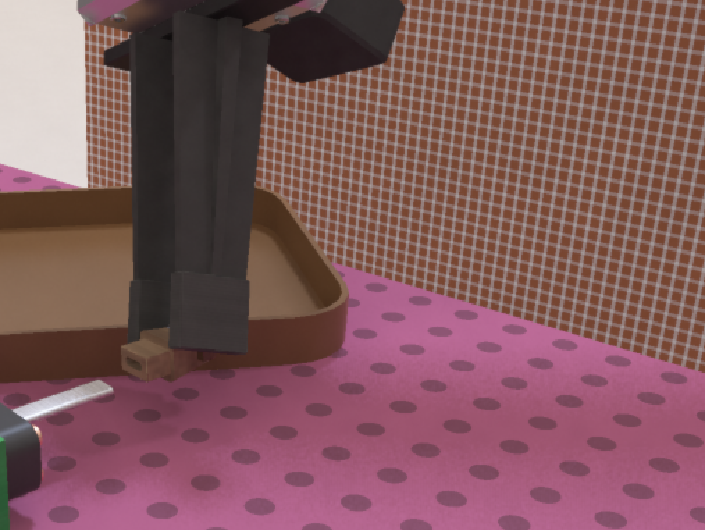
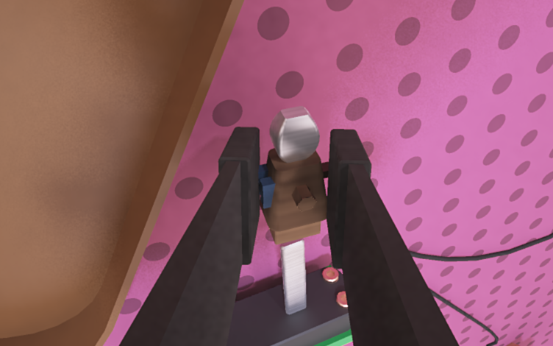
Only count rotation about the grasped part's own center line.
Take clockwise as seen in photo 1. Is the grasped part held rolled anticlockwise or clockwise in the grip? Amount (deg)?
Clockwise, 20.1°

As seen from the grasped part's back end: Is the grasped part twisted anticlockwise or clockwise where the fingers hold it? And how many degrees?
Anticlockwise, 20.1°
